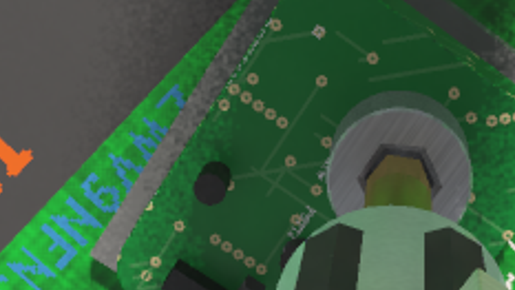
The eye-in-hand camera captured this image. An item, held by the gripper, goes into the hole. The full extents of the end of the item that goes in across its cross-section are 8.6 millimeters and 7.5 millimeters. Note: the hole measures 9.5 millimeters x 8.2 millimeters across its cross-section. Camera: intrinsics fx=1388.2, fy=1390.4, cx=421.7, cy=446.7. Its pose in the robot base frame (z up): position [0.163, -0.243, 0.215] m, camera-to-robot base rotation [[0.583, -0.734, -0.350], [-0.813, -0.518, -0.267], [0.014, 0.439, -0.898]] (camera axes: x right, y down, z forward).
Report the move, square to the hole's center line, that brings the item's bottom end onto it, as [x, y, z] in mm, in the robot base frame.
[0.0, 0.0, 0.0]

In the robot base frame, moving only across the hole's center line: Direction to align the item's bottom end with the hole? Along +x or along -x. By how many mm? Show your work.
Move right ≈ 0.0 mm, along [0.58, -0.82, 0.00]
Move to the far side ≈ 0.0 mm, along [-0.82, -0.58, 0.00]
x: 0.0 × 0.58 + 0.0 × -0.82 = 0.0 mm
Answer: 0.0 mm

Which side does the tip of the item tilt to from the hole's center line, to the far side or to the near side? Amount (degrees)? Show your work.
Tip at (399, 183)
30 mm back along its center line: (395, 259)
If it were straight, that would be at (399, 254)
The difference has a component of 5.2 px to the far side
At about 8.42 px/mm, that's 5.2 / 8.42 = 0.6 mm
Its back end leans asin(0.6 / 30) = 1° that way, so its tip points to the near side
Answer: Near side, 1 deg

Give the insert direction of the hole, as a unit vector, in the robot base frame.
[0.00, 0.00, -1.00]

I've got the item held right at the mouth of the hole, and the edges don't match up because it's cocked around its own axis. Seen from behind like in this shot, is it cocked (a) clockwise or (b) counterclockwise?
a

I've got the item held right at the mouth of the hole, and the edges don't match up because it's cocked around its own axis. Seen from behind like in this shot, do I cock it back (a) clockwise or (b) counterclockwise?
b

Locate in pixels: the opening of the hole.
(399, 182)

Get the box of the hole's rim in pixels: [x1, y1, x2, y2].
[366, 150, 433, 213]

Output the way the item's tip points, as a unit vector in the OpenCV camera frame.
[0.00, -0.46, 0.89]

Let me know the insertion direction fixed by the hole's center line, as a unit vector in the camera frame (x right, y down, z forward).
[-0.01, -0.44, 0.90]

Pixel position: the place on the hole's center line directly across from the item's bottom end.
(399, 183)

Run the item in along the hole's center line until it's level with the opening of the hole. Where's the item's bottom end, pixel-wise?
(399, 182)
